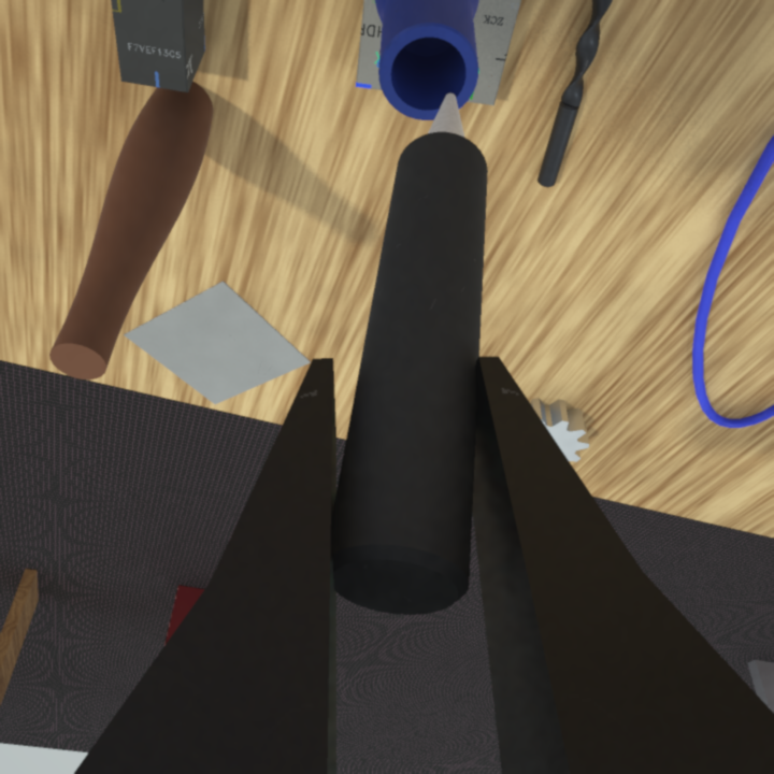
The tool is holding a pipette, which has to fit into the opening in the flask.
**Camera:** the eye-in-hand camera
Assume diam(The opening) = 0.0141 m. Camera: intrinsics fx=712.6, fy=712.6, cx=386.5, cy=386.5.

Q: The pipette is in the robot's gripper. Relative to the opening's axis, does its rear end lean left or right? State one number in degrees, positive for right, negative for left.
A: -4.9
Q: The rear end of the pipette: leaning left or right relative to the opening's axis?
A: Left
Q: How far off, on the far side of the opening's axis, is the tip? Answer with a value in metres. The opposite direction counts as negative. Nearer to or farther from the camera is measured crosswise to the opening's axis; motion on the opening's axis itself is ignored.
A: +0.0006
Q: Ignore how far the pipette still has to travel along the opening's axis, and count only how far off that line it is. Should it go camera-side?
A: Yes.
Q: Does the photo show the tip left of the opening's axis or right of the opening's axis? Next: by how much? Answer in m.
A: Right, 0.0039 m
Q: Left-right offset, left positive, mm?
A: -3.9 mm
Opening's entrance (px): (428, 75)
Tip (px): (450, 98)
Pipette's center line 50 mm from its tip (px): (428, 285)
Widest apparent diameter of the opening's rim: 76 px
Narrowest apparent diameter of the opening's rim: 72 px
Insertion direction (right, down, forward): [0.03, -0.77, 0.64]
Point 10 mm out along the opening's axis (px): (428, 102)
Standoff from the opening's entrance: 0.0079 m
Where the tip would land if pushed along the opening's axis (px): (449, 76)
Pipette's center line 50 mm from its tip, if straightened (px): (460, 285)
